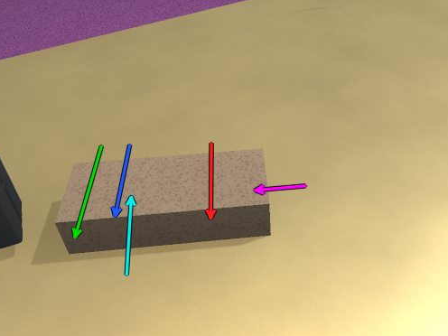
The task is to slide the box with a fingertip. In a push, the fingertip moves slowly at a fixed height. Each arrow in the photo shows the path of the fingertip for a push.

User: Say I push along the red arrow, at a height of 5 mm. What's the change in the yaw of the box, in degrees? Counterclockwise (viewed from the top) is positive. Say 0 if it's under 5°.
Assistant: -41
